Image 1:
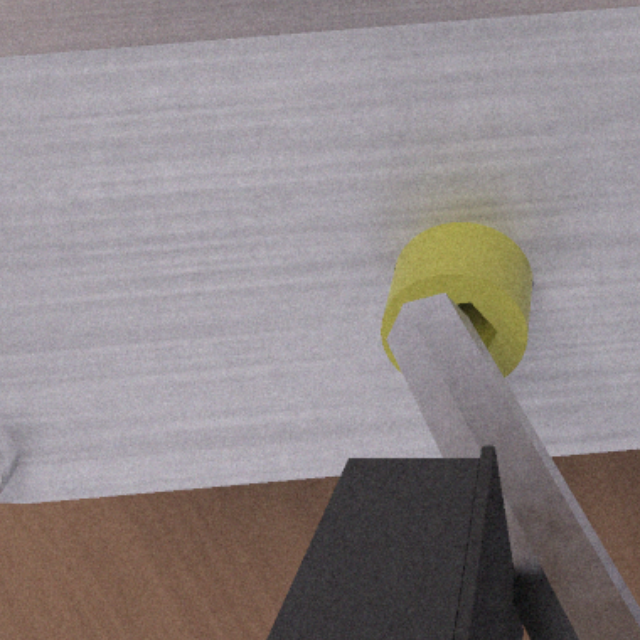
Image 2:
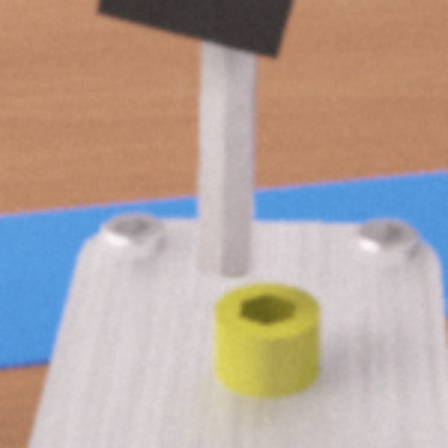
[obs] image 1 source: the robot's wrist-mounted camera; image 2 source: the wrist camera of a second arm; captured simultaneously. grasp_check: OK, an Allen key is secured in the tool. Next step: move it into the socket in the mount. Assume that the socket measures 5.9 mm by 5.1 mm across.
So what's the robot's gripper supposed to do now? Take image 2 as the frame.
Swing the Allen key's tail end 23° towards the camera, pivoting on its leading end. Turn it 3° counterclockwise, as seen from its tail end. Shift the Allen key 0.004 m right and 0.001 m away from the camera. Then push it straight in.
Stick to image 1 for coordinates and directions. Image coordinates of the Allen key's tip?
(426, 326)
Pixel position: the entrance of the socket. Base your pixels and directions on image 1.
(454, 334)
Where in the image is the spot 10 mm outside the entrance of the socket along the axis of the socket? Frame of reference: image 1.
(438, 432)
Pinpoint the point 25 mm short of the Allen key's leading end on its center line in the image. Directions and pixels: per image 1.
(567, 589)
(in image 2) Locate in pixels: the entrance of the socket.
(267, 309)
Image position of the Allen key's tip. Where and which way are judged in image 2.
(224, 274)
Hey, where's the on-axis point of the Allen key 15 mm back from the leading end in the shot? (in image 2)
(228, 110)
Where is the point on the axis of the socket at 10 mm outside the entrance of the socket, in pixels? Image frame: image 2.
(268, 215)
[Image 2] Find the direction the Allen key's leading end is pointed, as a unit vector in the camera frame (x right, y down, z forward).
[-0.02, 0.99, 0.11]
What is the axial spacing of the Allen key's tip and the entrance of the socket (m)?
0.004 m
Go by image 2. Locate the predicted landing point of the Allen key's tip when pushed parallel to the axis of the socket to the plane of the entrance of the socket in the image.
(224, 313)
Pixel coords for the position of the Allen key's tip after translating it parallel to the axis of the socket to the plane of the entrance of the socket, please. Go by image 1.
(433, 288)
